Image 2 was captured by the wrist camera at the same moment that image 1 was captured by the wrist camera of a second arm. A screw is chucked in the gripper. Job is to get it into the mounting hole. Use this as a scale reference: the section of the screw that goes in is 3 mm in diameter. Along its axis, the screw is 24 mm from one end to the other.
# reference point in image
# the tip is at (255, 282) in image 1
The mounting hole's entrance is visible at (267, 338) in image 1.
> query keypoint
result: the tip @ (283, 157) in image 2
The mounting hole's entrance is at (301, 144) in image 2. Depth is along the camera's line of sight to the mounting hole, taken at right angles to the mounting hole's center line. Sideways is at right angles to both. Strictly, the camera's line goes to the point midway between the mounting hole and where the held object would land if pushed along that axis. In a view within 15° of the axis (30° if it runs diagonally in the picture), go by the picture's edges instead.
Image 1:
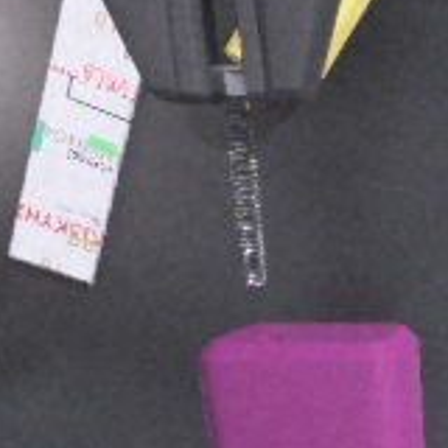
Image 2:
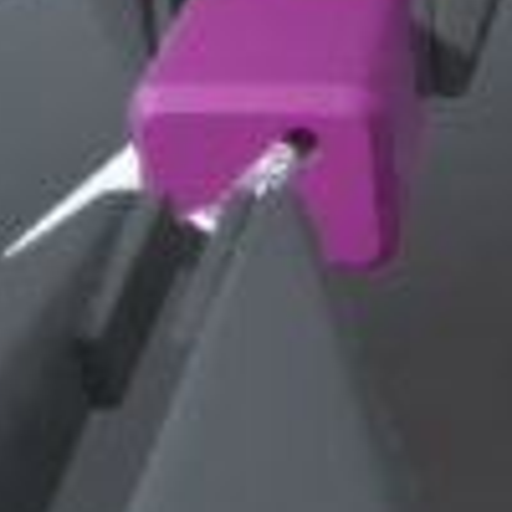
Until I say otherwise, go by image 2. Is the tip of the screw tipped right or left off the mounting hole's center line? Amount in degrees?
right, 10°
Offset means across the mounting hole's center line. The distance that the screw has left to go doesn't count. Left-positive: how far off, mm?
1 mm
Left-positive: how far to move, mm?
-1 mm
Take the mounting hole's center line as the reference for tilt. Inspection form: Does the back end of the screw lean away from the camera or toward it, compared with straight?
The back end leans 10° toward the camera.
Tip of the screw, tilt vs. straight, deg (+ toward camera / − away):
-10°
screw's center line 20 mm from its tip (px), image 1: (237, 109)
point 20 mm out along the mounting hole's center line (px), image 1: (249, 177)
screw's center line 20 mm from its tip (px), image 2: (213, 228)
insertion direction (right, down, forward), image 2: [0.02, -0.57, 0.82]
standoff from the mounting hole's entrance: 8 mm
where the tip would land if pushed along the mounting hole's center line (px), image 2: (296, 119)
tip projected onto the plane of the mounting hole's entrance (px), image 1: (262, 341)
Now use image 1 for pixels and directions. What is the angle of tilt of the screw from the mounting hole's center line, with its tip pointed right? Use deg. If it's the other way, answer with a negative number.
-1
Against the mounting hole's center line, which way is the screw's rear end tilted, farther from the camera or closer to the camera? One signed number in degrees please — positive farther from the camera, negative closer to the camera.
-14
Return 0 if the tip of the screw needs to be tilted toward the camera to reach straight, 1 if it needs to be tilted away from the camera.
0
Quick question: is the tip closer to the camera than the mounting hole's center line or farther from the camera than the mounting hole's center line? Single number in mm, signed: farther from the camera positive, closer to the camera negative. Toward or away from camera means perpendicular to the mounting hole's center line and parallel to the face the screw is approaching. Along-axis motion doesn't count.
-3
